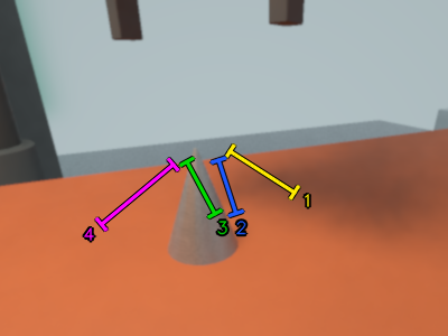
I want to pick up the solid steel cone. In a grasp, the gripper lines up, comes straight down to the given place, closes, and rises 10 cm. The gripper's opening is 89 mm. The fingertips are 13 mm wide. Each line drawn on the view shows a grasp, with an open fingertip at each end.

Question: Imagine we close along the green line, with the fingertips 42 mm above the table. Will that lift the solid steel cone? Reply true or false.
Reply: true
